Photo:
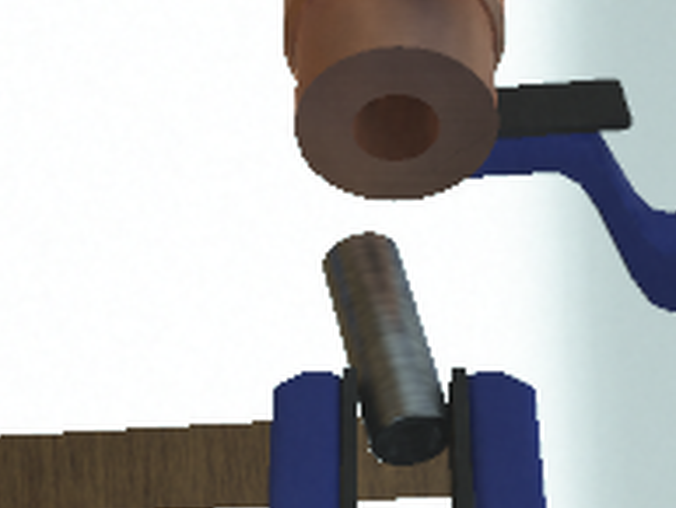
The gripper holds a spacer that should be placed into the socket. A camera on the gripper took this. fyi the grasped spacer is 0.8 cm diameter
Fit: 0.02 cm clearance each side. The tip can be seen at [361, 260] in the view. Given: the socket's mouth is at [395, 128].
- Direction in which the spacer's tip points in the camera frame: [-0.19, -0.77, 0.60]
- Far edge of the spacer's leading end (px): [361, 287]
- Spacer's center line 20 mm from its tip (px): [405, 414]
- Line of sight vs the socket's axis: 42°
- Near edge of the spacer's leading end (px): [360, 232]

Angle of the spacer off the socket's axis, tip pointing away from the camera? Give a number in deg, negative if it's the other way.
0

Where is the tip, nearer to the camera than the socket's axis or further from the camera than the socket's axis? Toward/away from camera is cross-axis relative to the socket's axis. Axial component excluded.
Further

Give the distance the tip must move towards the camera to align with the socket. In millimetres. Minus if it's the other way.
13
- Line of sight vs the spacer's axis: 47°
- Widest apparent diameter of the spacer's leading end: 80 px
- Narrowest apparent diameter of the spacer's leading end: 54 px

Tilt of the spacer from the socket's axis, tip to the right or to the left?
Left

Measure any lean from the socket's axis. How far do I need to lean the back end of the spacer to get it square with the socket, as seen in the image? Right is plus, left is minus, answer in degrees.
-12°
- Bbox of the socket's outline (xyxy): [352, 94, 439, 160]
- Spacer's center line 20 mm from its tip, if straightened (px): [361, 418]
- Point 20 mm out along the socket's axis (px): [399, 282]
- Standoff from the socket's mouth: 5 mm
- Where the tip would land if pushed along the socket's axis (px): [360, 225]
